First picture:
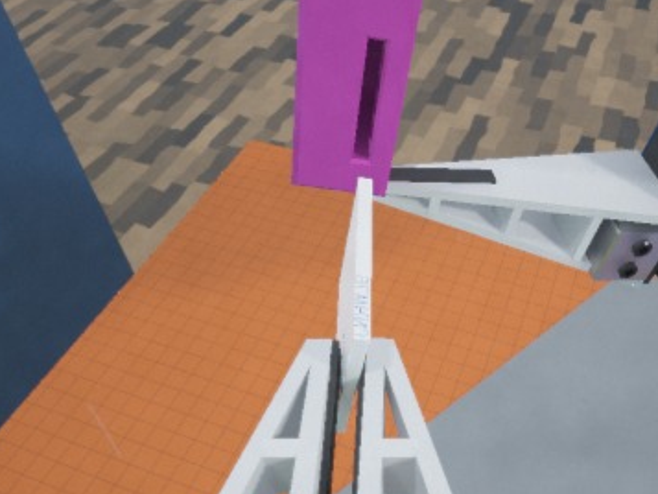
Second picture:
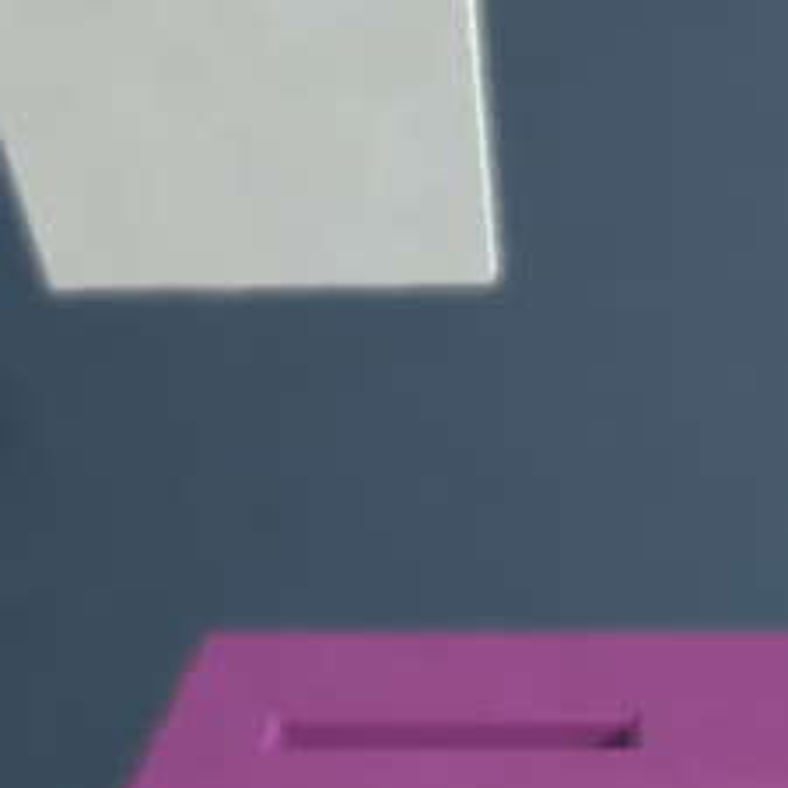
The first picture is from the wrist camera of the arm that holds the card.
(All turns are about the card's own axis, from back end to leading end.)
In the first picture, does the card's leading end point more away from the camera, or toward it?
away
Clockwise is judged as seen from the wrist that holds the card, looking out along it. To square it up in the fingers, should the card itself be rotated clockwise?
no
